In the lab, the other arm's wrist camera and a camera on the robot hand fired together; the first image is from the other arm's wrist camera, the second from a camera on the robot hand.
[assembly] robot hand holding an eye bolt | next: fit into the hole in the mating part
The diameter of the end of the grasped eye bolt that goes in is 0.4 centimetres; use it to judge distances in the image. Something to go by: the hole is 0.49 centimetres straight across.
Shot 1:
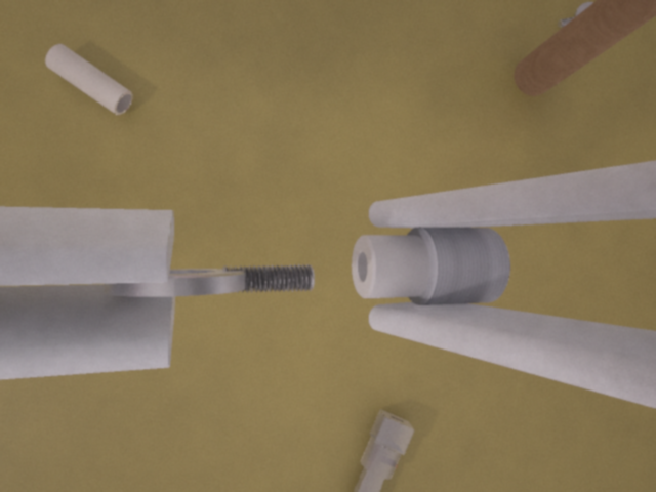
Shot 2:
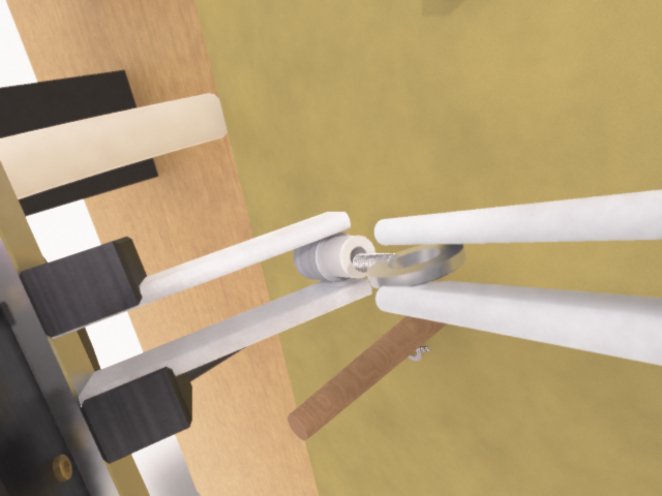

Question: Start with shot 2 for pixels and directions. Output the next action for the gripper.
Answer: Shift the eye bolt 1.4 mm up in the image and 6.4 mm farther from the camera. Then guide it straight in.
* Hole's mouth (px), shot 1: (361,266)
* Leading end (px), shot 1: (311,277)
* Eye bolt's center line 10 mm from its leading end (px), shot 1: (240,279)
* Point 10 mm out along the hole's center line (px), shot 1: (302,267)
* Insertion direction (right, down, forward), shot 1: [0.96, 0.00, 0.28]
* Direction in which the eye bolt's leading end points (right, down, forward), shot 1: [0.96, 0.00, 0.27]
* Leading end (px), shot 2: (359,262)
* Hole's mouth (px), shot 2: (359,256)
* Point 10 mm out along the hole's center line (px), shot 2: (383,257)
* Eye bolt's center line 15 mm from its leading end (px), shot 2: (404,264)
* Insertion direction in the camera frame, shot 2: [-0.49, 0.01, 0.87]
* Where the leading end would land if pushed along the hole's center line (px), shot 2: (336,261)
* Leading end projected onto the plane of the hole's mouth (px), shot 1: (376,276)
